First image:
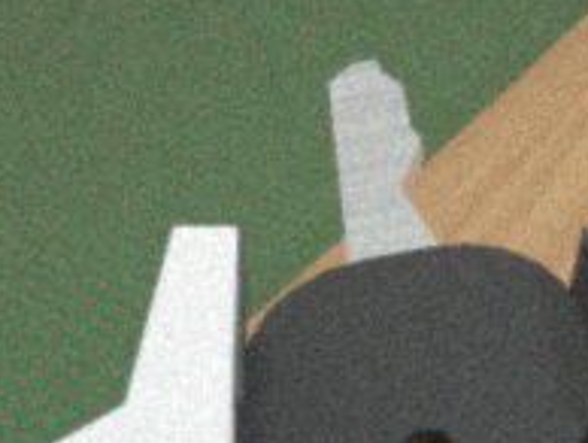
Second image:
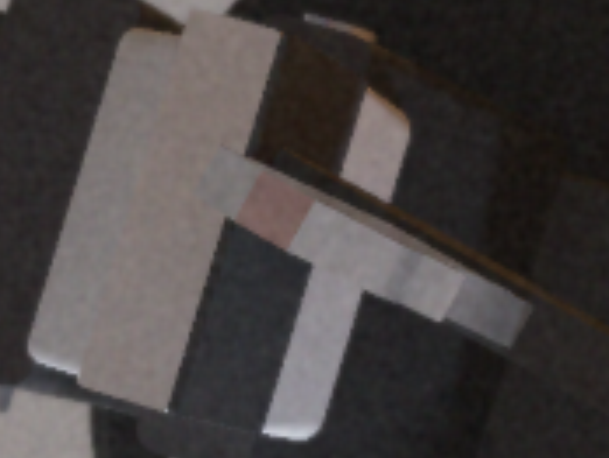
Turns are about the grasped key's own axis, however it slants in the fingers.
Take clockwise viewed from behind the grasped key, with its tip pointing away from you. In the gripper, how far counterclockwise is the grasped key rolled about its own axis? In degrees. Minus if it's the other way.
+13
